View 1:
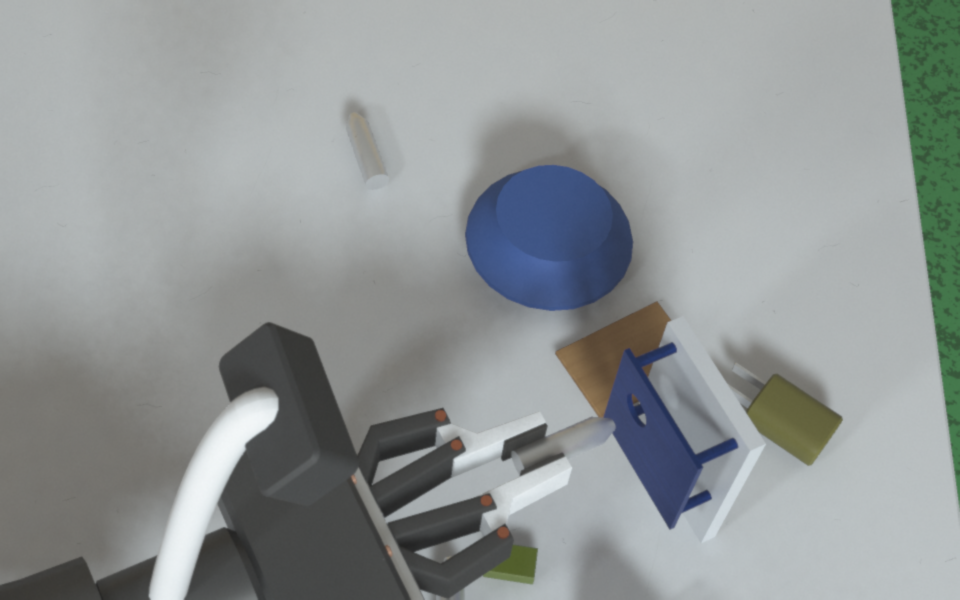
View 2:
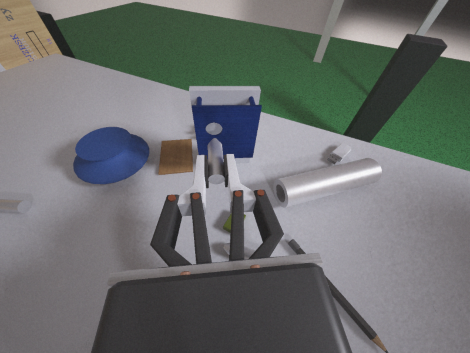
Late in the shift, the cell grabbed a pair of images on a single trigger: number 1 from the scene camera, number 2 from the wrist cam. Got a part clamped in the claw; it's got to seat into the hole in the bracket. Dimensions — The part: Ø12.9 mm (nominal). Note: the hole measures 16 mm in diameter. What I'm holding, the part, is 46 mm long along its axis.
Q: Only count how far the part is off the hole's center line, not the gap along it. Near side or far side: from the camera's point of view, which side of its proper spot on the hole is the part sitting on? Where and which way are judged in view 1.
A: Far side
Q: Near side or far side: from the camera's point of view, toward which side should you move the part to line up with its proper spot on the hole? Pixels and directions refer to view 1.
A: Near side
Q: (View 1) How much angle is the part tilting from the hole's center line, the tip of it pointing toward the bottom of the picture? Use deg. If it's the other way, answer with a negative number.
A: 0
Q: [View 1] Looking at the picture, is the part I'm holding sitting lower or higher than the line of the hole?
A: lower
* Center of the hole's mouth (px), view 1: [636, 410]
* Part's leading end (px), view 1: [612, 423]
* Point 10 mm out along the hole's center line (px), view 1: [616, 419]
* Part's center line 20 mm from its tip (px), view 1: [571, 441]
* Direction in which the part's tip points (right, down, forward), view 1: [0.89, -0.35, 0.28]
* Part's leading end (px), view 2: [214, 140]
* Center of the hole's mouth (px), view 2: [214, 129]
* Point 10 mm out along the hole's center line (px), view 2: [214, 136]
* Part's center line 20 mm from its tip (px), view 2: [215, 155]
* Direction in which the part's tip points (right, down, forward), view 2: [-0.10, -0.79, 0.61]
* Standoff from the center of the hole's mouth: 11 mm
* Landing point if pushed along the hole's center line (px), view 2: [214, 132]
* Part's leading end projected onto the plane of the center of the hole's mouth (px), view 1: [635, 413]
